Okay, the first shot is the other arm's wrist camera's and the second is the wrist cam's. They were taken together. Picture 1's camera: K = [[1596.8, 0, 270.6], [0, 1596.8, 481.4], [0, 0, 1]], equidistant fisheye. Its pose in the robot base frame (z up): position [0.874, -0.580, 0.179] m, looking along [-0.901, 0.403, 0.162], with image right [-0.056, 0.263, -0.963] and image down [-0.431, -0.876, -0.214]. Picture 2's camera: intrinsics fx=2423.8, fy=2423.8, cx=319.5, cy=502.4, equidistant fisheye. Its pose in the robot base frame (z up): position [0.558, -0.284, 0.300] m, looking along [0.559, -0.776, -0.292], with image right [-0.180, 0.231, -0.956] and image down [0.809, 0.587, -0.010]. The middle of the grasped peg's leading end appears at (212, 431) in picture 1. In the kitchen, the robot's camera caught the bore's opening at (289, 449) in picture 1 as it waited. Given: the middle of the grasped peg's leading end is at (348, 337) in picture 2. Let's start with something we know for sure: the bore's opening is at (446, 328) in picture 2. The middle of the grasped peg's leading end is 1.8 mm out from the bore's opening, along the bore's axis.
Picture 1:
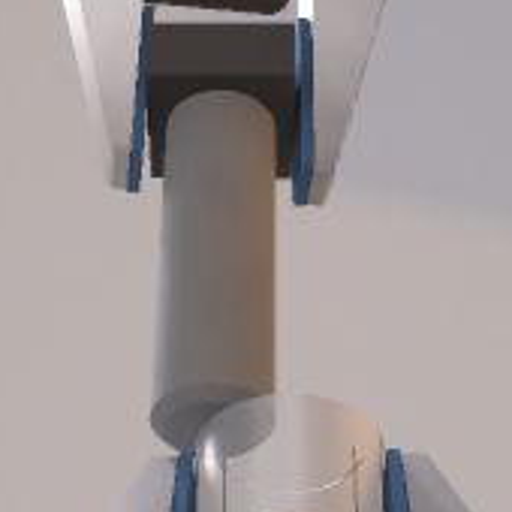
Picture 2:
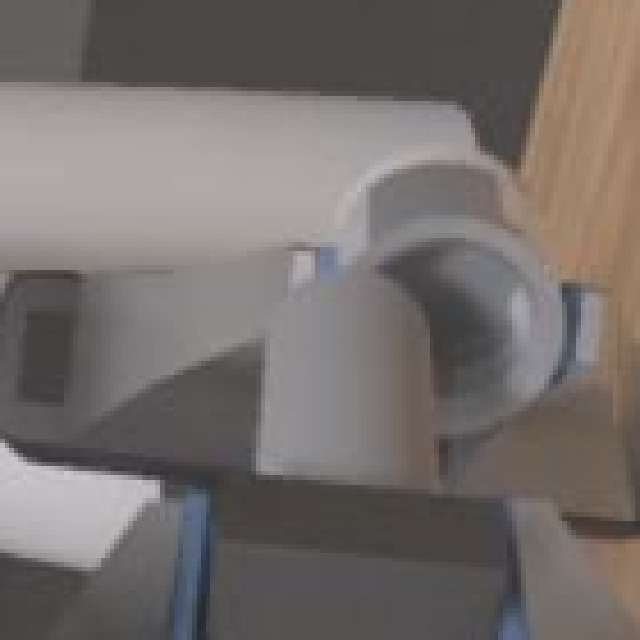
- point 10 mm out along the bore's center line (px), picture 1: (289, 389)
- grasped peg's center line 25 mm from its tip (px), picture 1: (216, 288)
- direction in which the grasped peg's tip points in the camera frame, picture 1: [0.00, 0.84, -0.55]
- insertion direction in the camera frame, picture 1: [0.00, 0.84, -0.55]
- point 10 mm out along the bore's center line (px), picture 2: (450, 365)
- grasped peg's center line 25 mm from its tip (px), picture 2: (347, 438)
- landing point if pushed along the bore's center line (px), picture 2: (348, 330)
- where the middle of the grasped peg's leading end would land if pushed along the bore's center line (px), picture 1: (212, 442)

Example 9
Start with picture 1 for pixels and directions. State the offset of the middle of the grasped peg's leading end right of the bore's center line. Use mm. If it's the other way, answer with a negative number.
-10.3

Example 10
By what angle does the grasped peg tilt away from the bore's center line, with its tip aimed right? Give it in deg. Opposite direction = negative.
0

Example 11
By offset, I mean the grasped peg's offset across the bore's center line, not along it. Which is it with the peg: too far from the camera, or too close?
Too close to the camera, 1.5 mm.

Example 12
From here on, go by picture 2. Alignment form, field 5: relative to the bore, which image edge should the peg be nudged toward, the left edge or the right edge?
Right edge
